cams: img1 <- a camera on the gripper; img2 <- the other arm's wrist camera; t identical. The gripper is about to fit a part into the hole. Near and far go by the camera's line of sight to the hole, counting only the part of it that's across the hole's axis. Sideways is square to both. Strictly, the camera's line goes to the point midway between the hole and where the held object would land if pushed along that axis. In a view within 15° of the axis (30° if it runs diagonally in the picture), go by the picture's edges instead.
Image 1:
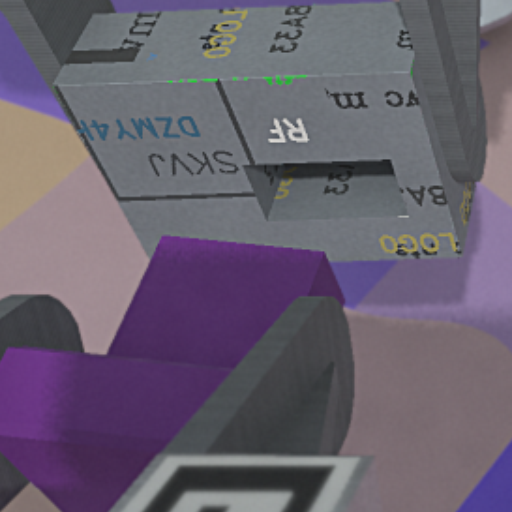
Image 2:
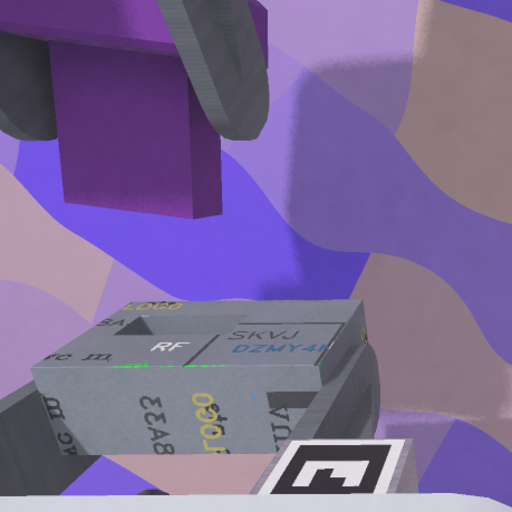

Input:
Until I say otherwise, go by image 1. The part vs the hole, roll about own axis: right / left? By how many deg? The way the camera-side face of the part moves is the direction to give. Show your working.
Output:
Across its tip, its midline runs from [177, 260] to [335, 276]
Matched to the hole, that would run from [179, 263] to [334, 273]
So it's rolled about 3° right
So: Right, 3°
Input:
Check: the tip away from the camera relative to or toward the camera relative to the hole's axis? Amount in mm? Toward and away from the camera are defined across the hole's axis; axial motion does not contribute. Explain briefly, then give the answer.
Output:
Image 1: tip at [256, 268], hole at [327, 191]
Image 2: tip at [146, 208], hole at [182, 324]
Let g be the gap along the axis, d the offset away from image 1's camera, and s the offset to the right in image 1
s ≈ -5.2 mm
In image 1 it looks 11.5 mm out along the axis: 0.68 g + 0.73 d + 0.02 s = 11.5
In image 2 it looks 18.5 mm out along the axis: 0.95 g + 0.16 d + 0.27 s = 18.5
Solving: g = 21.7 mm, d = -4.3 mm
So: Toward, 4.3 mm
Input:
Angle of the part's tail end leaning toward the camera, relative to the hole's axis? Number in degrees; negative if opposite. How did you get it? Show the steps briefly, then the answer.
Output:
Tip at [256, 268]
20 mm back along its center line: [198, 408]
If it were straight, that would be at [212, 394]
The difference has a component of 19.2 px away from the camera
At about 5.4 px/mm, that's 19.2 / 5.4 = 3.6 mm
Its tail end leans asin(3.6 / 20) = 10° that way, so its tip points toward the camera
So: -10
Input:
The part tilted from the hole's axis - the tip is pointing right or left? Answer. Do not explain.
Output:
Right
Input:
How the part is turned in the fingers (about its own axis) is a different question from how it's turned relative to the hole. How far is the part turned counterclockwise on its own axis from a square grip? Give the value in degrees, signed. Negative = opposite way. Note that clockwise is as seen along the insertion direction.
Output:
0
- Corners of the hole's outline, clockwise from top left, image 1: [242, 165], [390, 159], [408, 216], [266, 221]
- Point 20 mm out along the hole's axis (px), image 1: [294, 295]
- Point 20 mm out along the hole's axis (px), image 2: [153, 211]
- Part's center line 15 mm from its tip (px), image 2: [140, 105]
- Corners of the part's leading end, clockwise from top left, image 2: [64, 202], [103, 198], [222, 214], [193, 219]
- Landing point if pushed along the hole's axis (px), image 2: [179, 337]
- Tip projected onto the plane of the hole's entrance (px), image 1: [295, 154]
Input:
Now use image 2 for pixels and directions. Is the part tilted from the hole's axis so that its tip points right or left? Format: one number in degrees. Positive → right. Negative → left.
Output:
-10
